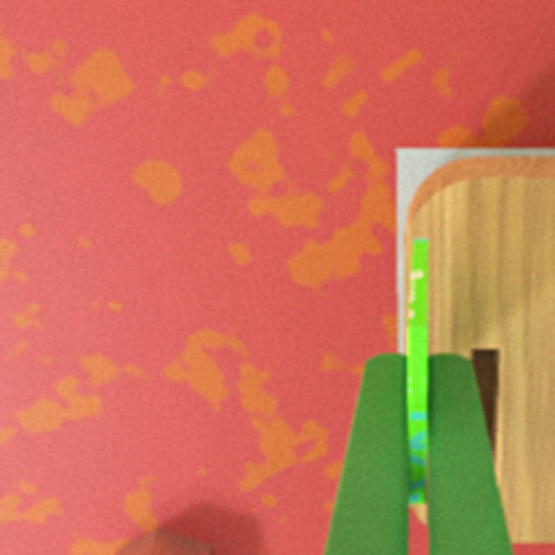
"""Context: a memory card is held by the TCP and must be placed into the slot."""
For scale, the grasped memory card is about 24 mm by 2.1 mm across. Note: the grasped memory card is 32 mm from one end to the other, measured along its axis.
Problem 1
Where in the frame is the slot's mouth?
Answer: (484, 428)

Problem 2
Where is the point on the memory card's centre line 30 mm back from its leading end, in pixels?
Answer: (417, 412)

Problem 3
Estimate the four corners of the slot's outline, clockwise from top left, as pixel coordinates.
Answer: (471, 349), (500, 349), (495, 502), (468, 502)

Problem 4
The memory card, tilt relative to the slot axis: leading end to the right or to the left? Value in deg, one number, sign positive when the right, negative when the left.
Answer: 1

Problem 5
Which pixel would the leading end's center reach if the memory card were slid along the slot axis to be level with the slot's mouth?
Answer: (420, 307)

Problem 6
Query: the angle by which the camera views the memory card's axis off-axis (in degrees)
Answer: 22°

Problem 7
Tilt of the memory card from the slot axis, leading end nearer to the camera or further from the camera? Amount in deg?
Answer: nearer, 3°

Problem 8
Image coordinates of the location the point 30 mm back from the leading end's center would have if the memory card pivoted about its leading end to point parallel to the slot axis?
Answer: (420, 401)

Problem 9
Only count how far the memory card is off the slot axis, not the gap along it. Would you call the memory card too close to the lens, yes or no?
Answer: Yes

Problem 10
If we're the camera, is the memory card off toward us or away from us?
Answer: toward us

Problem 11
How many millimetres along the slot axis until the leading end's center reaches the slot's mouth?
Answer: 4.4 mm

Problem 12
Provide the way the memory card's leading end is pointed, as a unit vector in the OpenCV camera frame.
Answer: [0.01, -0.46, 0.89]
